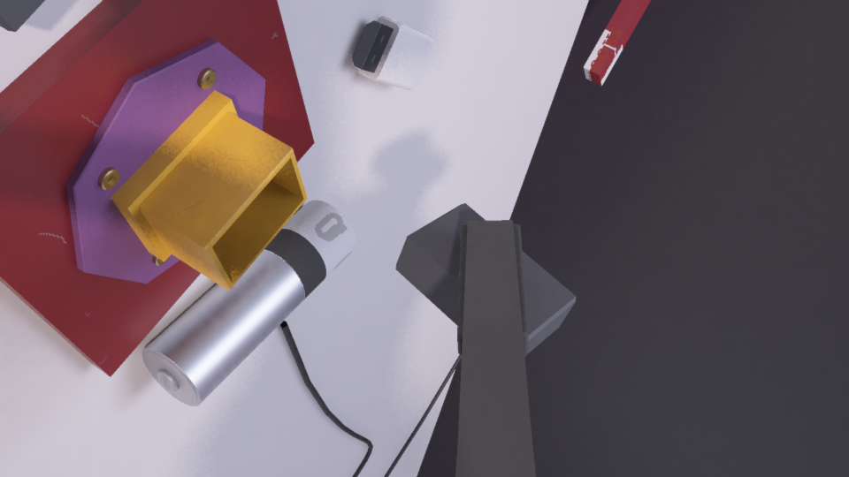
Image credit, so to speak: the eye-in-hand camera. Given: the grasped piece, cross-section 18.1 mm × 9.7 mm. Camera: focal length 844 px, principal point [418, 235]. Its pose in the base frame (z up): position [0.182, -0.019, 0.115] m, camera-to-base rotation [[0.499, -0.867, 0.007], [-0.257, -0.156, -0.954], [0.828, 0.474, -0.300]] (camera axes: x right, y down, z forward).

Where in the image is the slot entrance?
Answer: [261, 221]
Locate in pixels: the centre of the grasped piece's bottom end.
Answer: [428, 233]
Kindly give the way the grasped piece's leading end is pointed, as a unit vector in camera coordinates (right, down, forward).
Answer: [-0.71, -0.62, 0.33]
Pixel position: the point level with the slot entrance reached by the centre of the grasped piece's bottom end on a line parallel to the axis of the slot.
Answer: [304, 162]
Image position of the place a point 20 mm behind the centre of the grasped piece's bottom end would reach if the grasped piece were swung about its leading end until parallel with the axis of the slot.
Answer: [512, 281]
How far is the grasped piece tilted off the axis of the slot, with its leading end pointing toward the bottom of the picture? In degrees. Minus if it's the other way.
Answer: -11.0
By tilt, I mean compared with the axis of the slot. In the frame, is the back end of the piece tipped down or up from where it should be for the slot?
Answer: down
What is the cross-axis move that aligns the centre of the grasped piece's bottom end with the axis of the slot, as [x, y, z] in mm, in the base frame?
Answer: [-15.5, 3.8, 0.0]
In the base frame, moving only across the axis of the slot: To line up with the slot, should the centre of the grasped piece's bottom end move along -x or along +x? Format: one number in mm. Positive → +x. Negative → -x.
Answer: -15
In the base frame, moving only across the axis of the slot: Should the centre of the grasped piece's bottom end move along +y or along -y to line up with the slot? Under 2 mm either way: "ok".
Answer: +y
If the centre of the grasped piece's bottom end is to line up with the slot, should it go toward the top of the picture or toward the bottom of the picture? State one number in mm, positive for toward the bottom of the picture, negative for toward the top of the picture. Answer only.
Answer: 16
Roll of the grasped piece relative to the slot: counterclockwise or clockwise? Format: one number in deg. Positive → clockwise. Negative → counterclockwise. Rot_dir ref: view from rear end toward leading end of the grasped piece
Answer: 24.0
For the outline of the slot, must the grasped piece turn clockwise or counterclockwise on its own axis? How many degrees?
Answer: counterclockwise, 24.0°
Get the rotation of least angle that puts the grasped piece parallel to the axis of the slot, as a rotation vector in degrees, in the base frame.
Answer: [2, 11, 0]
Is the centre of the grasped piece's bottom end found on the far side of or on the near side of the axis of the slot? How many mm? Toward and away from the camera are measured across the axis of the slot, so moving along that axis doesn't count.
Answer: far side, 3 mm
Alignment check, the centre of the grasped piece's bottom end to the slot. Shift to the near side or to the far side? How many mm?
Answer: near side, 3 mm
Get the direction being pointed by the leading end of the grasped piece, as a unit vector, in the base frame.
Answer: [0.19, -0.04, -0.98]
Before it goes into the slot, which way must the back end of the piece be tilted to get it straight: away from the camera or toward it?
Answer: The back end must be tilted 1.9° away from the camera.
